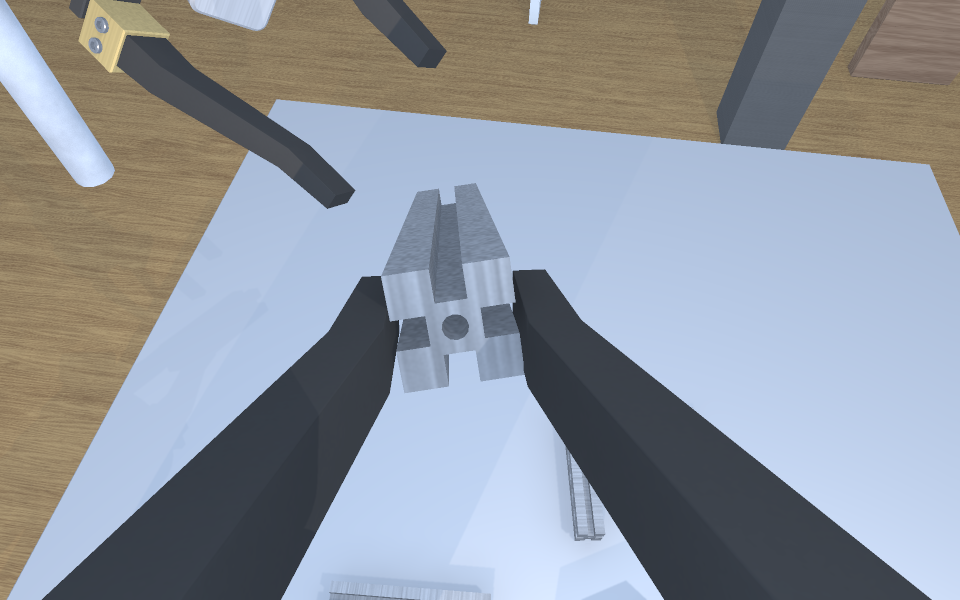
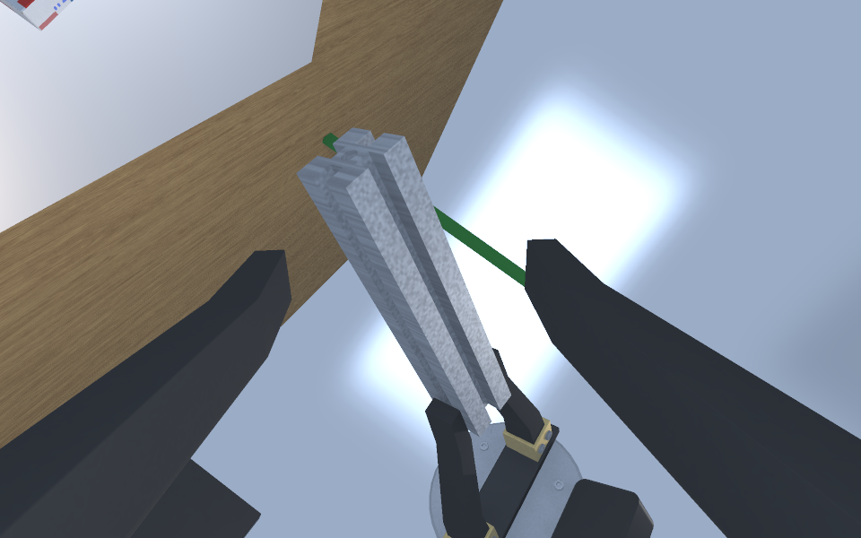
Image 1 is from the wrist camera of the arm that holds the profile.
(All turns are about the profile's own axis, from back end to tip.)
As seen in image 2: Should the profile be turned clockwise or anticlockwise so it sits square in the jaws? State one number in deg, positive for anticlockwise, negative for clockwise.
+6.5

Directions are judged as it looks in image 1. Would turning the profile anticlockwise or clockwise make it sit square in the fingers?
clockwise
